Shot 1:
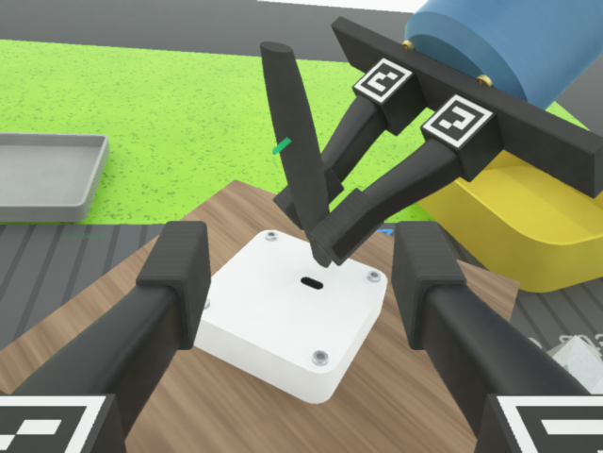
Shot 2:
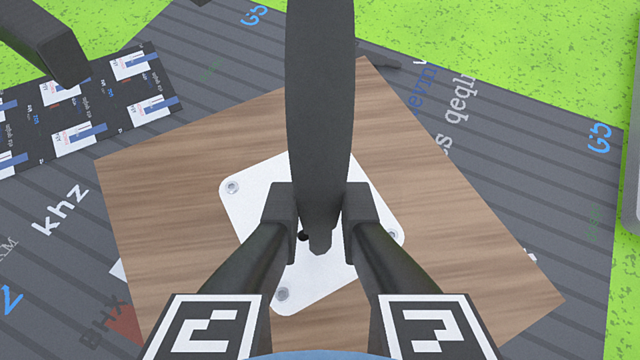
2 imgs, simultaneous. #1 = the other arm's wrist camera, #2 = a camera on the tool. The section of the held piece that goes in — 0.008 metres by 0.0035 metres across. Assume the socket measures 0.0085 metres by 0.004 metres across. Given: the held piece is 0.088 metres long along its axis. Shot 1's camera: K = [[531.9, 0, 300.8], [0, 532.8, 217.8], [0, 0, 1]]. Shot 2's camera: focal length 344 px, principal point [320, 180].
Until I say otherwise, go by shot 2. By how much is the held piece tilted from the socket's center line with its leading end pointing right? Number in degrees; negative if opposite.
1
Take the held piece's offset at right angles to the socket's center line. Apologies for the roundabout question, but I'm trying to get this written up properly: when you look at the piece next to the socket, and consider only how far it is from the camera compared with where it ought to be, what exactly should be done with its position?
Move it farther from the camera
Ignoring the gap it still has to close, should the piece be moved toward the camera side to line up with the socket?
No
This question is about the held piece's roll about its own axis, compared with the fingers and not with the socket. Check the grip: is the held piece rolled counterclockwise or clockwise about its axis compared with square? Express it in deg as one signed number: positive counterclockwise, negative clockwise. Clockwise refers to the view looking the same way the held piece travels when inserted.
16
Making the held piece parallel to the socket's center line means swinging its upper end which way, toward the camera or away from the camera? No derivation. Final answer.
toward
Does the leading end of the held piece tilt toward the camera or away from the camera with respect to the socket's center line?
toward
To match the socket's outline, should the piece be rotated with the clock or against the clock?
against
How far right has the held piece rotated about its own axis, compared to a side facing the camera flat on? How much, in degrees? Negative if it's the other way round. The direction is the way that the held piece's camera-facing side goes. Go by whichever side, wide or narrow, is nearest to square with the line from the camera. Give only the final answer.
16
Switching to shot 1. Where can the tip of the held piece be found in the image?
[323, 264]
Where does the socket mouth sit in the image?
[312, 283]
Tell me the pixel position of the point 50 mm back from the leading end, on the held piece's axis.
[301, 161]
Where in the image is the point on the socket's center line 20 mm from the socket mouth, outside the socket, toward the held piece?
[318, 238]
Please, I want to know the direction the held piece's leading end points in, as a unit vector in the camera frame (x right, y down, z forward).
[0.17, 0.69, 0.70]
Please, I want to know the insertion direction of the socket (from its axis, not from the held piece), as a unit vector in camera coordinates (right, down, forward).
[-0.09, 0.82, 0.56]
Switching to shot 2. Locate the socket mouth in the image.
[308, 232]
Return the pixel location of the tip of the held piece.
[320, 252]
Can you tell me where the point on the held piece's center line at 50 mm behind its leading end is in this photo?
[320, 139]
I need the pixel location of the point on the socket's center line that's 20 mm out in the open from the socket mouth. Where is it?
[307, 212]
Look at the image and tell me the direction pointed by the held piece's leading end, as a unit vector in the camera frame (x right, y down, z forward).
[0.00, 0.72, 0.69]
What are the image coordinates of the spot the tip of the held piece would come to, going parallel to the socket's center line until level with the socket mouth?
[320, 254]
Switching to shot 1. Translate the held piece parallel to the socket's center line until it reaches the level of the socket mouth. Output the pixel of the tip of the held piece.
[323, 269]
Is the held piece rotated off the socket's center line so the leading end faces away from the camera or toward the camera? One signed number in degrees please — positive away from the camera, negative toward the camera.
13
